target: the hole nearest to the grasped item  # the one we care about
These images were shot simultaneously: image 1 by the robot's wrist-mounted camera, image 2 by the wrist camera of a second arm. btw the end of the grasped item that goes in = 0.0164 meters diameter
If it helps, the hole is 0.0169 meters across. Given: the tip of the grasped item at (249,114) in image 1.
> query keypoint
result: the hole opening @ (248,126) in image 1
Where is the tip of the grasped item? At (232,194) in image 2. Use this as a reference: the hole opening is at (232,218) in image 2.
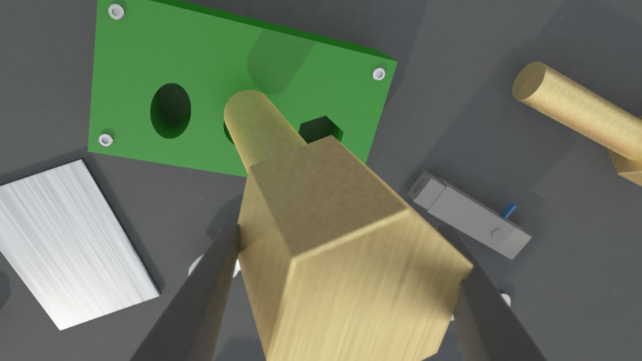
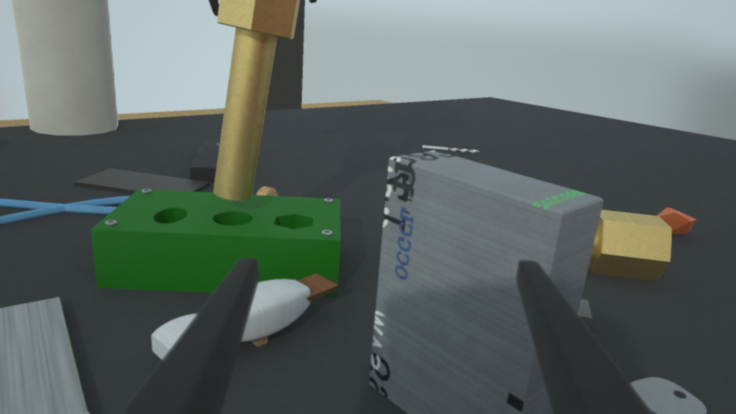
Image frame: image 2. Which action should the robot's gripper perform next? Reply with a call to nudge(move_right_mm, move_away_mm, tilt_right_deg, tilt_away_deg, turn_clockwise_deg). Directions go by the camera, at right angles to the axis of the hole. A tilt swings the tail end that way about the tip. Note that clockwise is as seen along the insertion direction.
nudge(0.0, -6.8, -8, -1, 0)

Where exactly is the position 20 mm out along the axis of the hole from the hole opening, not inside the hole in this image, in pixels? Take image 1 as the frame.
(249,146)

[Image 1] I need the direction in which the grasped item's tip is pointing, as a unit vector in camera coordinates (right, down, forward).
[-0.31, -0.40, 0.86]

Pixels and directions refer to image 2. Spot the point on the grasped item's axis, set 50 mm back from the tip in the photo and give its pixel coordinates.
(249,78)

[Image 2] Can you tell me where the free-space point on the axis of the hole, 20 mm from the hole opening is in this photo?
(232,173)

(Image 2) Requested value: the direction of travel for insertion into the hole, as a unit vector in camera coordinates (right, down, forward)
[-0.07, 0.94, 0.33]

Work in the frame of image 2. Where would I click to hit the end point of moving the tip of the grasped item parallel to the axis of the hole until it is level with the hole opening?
(232,212)

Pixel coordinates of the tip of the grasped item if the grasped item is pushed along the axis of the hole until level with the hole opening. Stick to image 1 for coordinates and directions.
(248,107)
